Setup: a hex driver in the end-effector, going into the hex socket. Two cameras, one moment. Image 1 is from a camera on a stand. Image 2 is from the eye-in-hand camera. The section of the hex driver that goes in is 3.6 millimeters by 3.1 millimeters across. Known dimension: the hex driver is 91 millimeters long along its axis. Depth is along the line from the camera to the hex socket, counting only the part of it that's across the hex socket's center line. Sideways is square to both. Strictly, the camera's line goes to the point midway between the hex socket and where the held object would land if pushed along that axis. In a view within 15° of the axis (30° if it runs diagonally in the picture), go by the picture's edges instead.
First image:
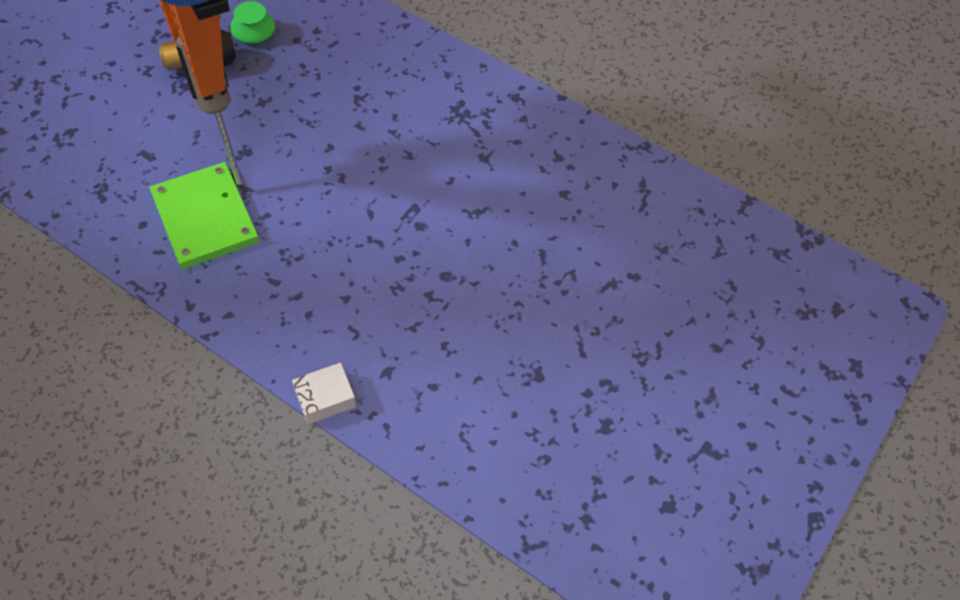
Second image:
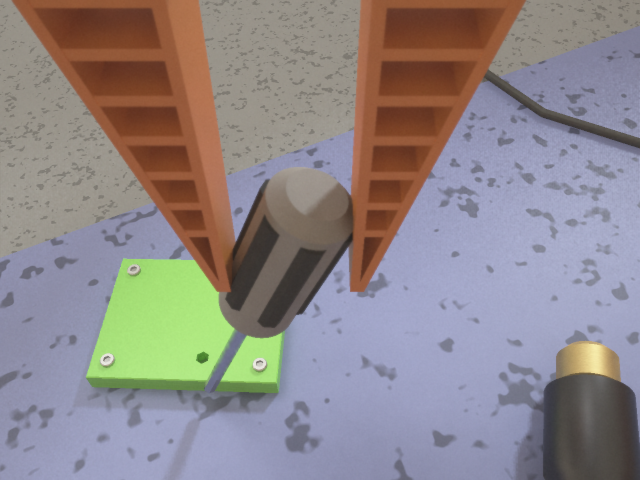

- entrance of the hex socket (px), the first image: [225, 195]
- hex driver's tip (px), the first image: [239, 183]
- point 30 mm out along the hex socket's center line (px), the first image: [214, 161]
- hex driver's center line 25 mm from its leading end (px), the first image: [227, 145]
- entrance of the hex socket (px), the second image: [202, 357]
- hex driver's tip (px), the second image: [209, 388]
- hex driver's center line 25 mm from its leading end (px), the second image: [230, 350]
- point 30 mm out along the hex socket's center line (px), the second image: [181, 302]
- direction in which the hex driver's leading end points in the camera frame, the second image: [-0.35, 0.57, 0.75]
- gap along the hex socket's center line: 0.7 mm
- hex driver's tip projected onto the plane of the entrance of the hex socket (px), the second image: [209, 389]
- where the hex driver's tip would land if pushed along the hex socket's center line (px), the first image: [240, 184]

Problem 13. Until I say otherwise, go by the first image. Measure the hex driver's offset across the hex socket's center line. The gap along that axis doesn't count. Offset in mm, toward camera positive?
-5.0 mm

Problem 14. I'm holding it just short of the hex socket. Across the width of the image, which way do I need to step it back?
To the left.

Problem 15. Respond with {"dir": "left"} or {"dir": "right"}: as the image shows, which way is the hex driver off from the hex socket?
{"dir": "right"}

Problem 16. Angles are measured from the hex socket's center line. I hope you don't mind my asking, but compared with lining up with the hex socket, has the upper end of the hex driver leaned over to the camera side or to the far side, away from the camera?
Far side

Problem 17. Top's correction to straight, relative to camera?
22.9° toward the camera.

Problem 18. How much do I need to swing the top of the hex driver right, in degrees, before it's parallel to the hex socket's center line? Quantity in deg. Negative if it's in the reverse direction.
1.5

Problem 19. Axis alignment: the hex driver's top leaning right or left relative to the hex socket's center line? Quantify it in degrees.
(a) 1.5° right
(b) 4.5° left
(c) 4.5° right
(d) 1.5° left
d

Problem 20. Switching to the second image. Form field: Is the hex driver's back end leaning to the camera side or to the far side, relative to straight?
The back end leans 11.8° to the camera side.

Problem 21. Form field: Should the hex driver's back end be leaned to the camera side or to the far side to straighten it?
The back end should be leaned 11.8° to the far side.

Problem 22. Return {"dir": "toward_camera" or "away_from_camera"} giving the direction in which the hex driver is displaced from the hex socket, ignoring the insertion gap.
{"dir": "toward_camera"}

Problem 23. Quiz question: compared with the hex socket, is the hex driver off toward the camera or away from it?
Toward it
